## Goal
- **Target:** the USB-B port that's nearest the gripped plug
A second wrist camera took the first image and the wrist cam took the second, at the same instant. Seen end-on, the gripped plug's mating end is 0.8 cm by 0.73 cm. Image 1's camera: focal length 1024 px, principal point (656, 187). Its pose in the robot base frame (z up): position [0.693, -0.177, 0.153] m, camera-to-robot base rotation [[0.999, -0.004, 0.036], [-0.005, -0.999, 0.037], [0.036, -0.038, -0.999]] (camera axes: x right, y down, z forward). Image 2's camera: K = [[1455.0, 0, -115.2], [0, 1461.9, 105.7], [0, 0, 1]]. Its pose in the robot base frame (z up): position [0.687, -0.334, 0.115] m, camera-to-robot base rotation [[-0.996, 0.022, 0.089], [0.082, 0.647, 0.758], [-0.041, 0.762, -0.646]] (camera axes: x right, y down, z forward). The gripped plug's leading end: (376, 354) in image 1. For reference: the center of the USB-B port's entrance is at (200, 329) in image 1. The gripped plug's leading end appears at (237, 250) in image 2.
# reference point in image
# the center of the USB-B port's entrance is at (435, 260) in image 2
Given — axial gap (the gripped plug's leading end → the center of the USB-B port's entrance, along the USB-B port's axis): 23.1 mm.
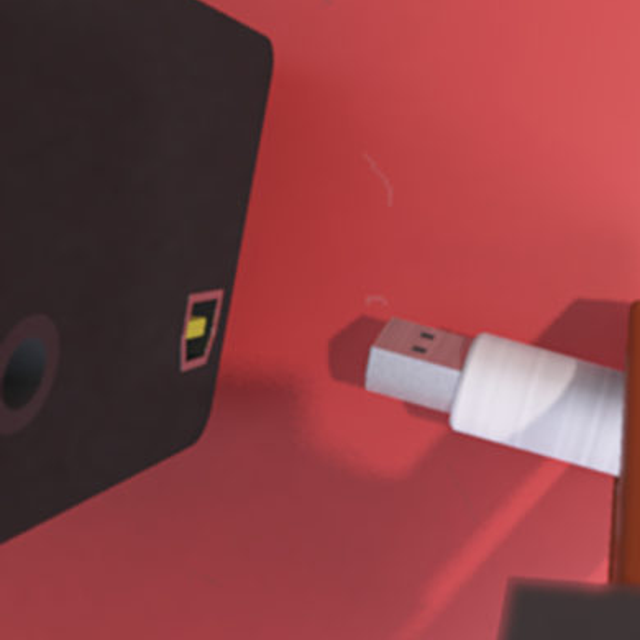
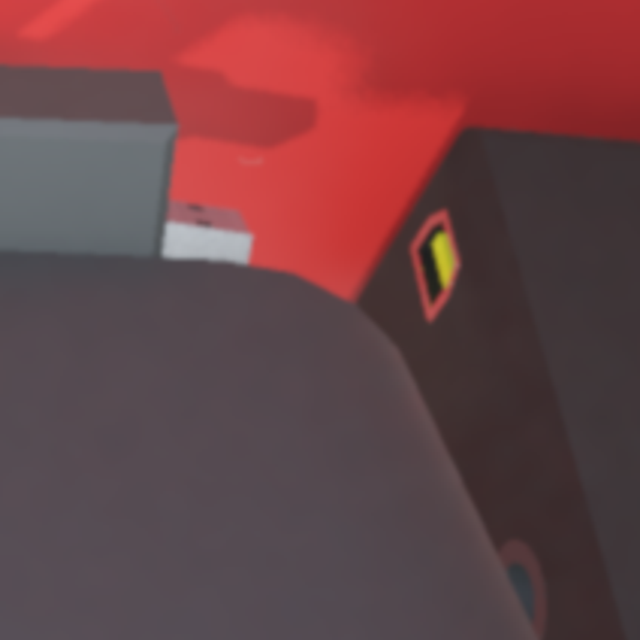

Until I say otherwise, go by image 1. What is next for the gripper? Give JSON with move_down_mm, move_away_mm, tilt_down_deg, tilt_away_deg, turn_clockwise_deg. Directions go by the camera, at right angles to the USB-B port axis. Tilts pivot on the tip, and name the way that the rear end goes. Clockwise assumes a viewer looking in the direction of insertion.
{"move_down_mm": 0.4, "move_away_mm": 0.6, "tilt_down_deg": -7, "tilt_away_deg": -1, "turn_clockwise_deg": 24}

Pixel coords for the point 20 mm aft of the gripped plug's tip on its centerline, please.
(523, 396)

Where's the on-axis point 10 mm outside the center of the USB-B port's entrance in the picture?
(276, 341)

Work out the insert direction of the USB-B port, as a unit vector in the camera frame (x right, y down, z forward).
[-0.99, -0.16, -0.03]

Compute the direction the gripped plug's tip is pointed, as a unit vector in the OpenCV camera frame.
[-0.96, -0.28, -0.02]

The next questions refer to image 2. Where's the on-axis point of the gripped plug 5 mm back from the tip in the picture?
(196, 243)

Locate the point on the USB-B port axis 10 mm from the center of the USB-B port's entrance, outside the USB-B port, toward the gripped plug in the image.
(350, 253)

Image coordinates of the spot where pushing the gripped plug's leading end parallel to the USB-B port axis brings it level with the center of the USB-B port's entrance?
(435, 267)

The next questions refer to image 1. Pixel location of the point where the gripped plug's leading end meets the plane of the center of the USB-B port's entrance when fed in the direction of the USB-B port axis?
(199, 326)

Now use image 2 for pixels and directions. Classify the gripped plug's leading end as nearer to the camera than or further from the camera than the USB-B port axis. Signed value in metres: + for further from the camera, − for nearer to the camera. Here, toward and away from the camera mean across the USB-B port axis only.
+0.0001
